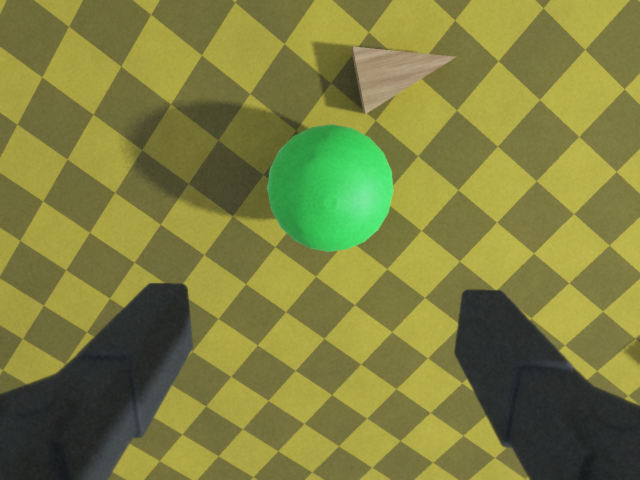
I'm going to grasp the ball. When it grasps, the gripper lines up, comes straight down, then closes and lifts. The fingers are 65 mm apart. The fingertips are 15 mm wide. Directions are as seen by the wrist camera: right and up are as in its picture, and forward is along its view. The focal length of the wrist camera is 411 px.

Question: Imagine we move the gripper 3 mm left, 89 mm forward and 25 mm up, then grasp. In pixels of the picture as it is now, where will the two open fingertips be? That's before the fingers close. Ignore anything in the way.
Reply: (246, 226) and (386, 228)

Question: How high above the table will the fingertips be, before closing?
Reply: 45 mm

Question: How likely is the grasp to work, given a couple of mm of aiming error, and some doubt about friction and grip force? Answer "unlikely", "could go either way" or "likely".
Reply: unlikely
